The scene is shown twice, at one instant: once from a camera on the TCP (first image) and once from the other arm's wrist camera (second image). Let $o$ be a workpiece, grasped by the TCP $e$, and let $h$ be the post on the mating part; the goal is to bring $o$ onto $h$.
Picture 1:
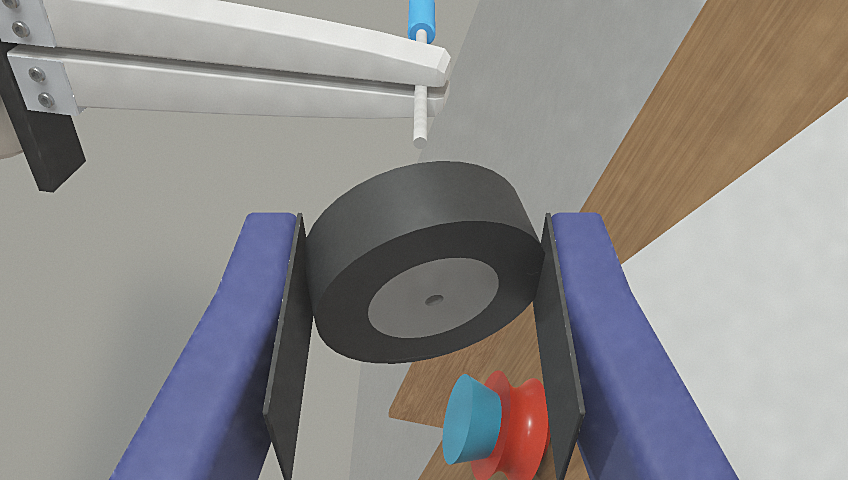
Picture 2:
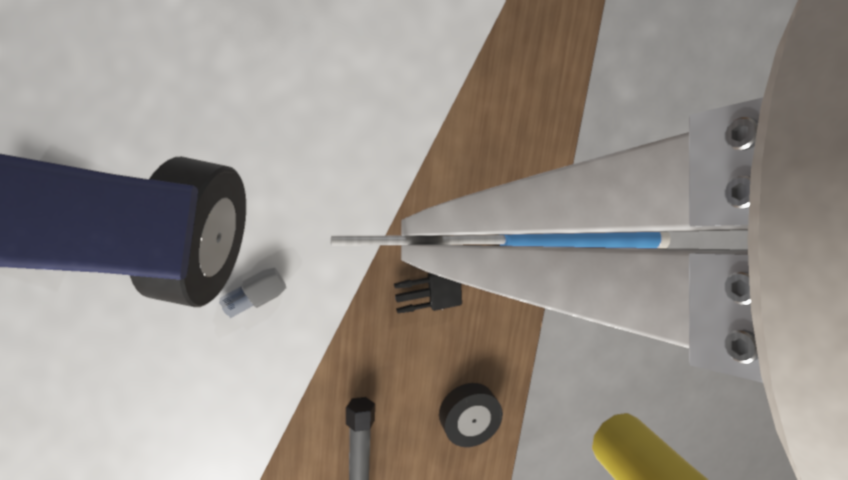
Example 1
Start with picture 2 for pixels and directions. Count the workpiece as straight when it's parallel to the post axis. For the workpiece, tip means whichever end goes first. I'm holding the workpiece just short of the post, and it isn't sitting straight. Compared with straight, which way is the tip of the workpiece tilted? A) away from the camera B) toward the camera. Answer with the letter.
B
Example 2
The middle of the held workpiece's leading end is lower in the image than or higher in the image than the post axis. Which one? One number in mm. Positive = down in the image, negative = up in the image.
-1.2
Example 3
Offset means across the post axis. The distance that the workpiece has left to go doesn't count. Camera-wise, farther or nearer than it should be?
Nearer
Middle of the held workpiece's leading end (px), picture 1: (414, 239)
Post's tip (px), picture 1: (420, 143)
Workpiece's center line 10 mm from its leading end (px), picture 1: (427, 280)
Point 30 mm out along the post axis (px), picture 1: (419, 223)
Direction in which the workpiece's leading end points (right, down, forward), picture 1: [-0.26, -0.76, 0.59]
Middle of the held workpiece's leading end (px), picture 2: (219, 237)
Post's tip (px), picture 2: (331, 240)
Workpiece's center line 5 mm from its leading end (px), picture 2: (202, 233)
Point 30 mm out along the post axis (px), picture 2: (231, 241)
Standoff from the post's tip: 33.3 mm
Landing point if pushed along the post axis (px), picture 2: (331, 236)
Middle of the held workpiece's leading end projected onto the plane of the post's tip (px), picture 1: (415, 147)
